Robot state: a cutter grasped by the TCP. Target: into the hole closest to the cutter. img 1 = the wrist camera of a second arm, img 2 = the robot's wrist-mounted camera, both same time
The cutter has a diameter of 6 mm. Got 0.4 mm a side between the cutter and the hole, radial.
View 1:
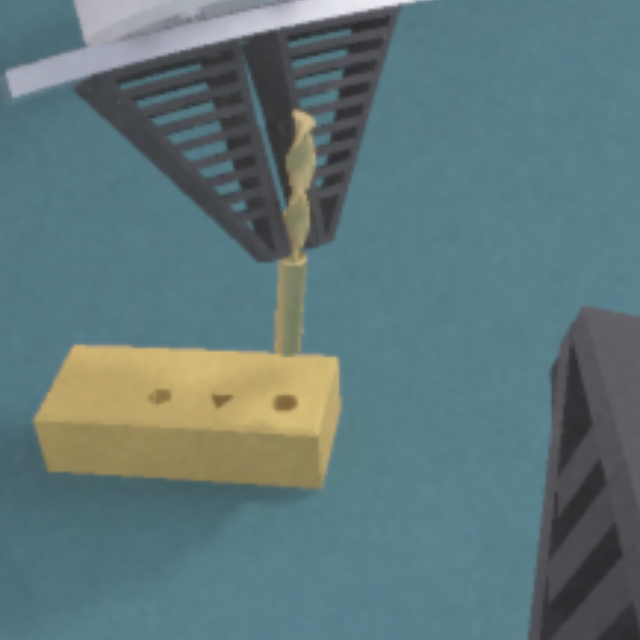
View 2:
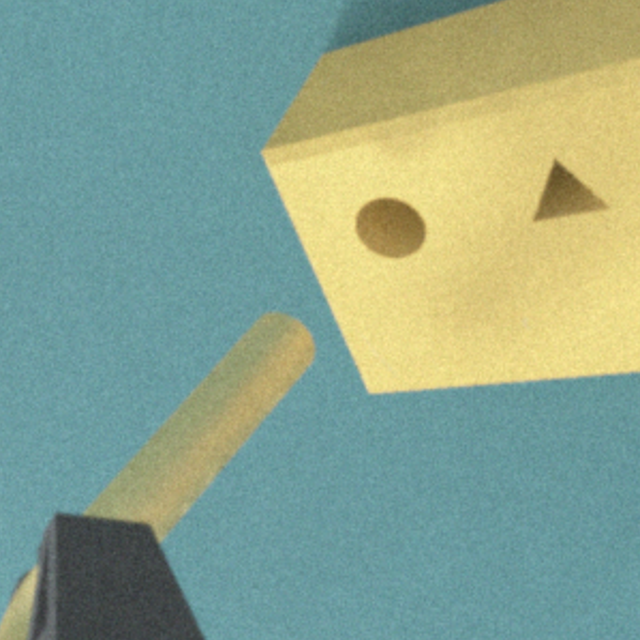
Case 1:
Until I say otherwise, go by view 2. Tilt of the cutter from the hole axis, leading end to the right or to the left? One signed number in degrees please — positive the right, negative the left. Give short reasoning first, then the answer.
Leading end at [287, 337]
20 mm back along its center line: [161, 482]
If it were straight, that would be at [198, 504]
The difference has a component of 42.9 px to the left
At about 12.7 px/mm, that's 42.9 / 12.7 = 3.4 mm
Its rear end leans asin(3.4 / 20) = 10° that way, so its leading end points to the right
=> 10
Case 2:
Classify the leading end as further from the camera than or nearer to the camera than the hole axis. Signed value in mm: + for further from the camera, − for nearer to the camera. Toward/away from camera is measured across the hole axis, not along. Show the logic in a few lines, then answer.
View 2: leading end at [287, 337], hole at [390, 228]
View 1: leading end at [287, 350], hole at [284, 403]
Let g be the gap along the axis, d the offset away from view 2's camera, and s the offset to the right in view 2
s ≈ -3.7 mm
In view 2 it looks 11.5 mm out along the axis: 0.64 g + 0.77 d + 0.02 s = 11.5
In view 1 it looks 1.8 mm across the axis (right is positive): 0.83 d - 0.55 s = 1.8
Solving: g = 18.4 mm, d = -0.3 mm
=> -0.3
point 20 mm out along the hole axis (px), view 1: [278, 337]
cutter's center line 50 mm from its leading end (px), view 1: [299, 175]
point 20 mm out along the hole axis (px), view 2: [318, 369]
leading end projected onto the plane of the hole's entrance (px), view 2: [356, 209]
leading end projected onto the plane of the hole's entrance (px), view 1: [292, 410]
